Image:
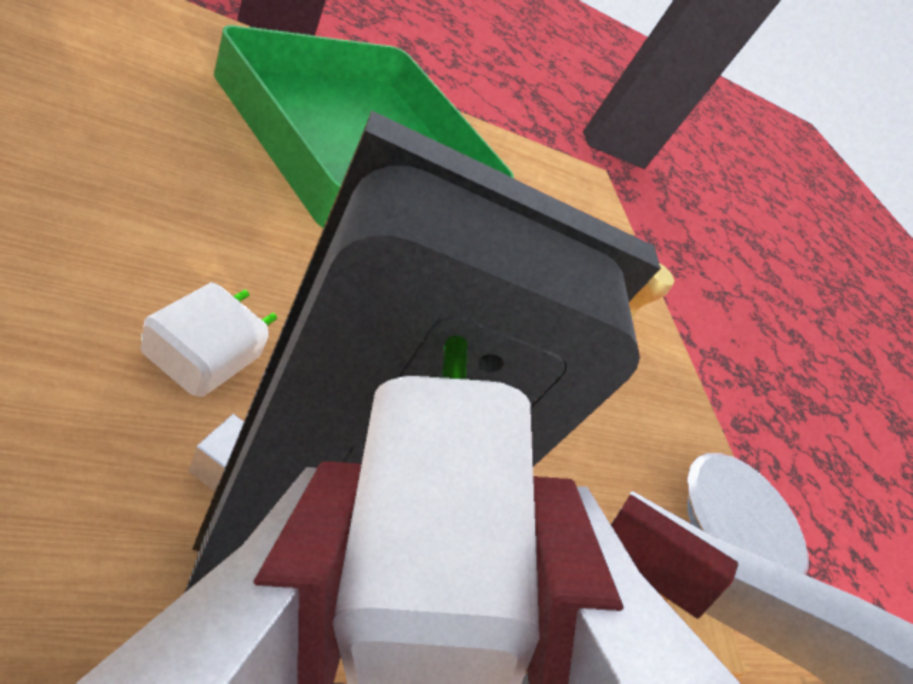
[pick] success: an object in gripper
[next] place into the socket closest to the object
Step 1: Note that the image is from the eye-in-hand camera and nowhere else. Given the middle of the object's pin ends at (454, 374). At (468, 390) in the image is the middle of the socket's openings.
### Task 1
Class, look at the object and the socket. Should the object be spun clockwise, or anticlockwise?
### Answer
clockwise
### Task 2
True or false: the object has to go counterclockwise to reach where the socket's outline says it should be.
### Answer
False.
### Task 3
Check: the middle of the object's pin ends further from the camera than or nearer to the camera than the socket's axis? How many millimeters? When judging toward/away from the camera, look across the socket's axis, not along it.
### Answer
5.3 mm nearer
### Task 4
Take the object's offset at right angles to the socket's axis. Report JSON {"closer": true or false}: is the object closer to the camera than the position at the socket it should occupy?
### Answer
{"closer": true}
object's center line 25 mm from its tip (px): (446, 480)
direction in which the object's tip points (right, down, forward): [0.05, -0.71, 0.70]
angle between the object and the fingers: 33°
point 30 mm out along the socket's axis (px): (462, 520)
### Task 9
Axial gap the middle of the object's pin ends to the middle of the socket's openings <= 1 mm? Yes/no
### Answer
yes
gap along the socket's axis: 0.4 mm
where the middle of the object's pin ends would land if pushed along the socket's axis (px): (454, 372)
